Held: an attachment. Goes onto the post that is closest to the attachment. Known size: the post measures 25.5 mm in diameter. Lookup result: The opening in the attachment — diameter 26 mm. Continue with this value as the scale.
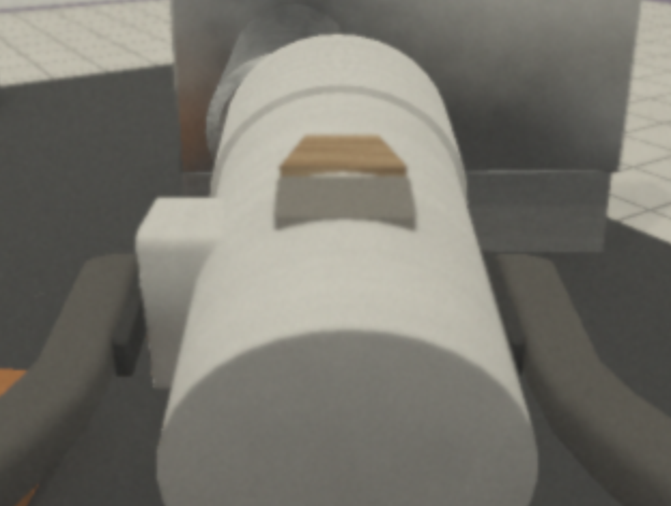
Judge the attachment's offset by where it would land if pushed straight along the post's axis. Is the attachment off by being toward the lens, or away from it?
Toward the lens, 2 mm.

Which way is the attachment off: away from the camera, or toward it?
toward

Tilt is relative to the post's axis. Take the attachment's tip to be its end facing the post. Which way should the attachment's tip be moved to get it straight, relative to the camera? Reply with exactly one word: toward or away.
away

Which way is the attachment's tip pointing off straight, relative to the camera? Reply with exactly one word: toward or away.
toward

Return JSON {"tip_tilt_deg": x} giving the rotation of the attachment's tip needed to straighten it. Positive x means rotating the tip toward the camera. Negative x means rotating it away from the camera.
{"tip_tilt_deg": -8}

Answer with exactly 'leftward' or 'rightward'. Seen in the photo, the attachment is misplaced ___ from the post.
rightward

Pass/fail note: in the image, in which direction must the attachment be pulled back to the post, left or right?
Left

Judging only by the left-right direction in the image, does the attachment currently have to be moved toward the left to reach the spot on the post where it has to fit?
Yes
